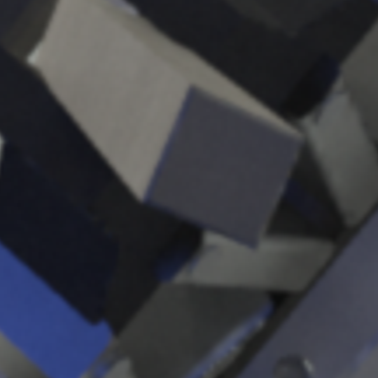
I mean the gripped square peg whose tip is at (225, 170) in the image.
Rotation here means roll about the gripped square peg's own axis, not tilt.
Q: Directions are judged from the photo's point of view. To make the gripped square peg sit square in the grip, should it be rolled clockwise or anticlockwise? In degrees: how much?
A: Clockwise, 15°
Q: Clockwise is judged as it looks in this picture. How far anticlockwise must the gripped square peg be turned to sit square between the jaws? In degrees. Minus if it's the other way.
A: -15
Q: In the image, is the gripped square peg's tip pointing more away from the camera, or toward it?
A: Toward
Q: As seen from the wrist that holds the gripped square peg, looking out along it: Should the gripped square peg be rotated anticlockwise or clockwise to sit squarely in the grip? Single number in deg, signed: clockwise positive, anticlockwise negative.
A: -15
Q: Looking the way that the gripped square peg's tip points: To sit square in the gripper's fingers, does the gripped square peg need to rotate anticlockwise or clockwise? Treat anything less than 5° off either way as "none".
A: Anticlockwise
